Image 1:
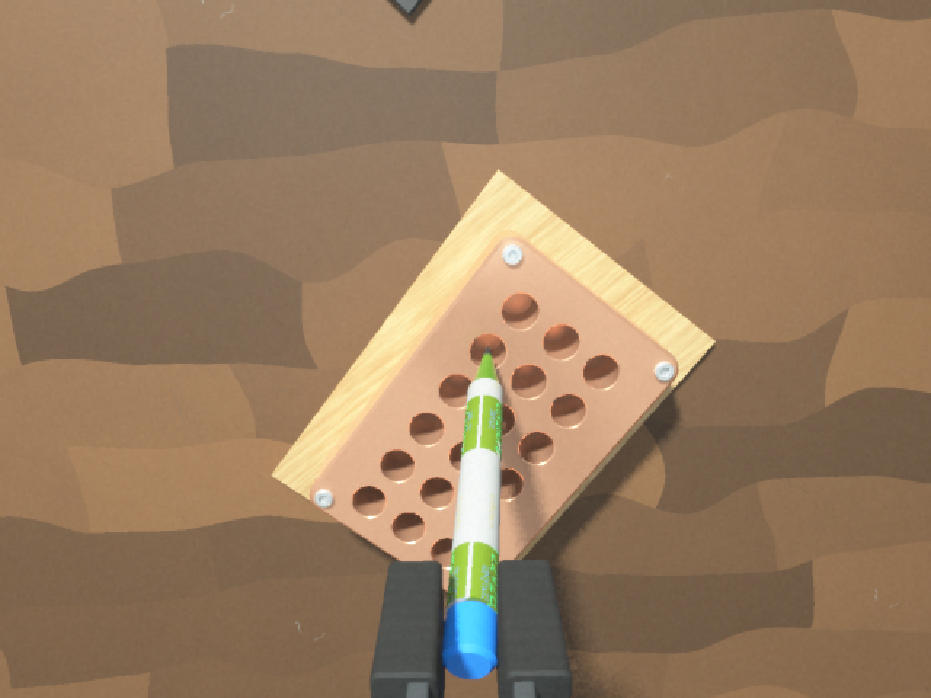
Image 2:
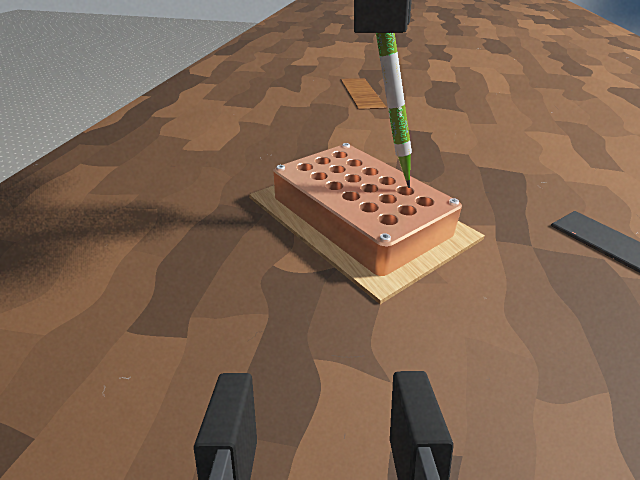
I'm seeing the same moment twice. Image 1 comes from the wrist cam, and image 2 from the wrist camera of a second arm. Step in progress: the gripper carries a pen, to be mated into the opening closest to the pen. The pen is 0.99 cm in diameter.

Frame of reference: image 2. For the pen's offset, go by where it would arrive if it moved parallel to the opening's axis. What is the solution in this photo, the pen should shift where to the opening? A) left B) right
A
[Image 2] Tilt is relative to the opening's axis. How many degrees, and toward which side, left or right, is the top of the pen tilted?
16 degrees, left
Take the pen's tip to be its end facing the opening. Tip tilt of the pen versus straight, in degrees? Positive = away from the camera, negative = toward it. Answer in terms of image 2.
-4°
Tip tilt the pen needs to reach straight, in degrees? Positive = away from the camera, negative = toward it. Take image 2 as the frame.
+4°
